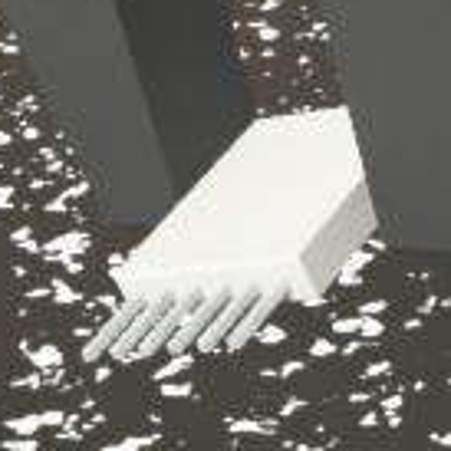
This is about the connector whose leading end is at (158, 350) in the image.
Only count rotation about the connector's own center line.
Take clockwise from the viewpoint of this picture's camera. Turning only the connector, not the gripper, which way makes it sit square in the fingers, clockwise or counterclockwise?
clockwise

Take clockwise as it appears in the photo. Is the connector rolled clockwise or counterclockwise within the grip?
counterclockwise

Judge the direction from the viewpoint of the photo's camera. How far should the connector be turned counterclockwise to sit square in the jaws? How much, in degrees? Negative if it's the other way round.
-11
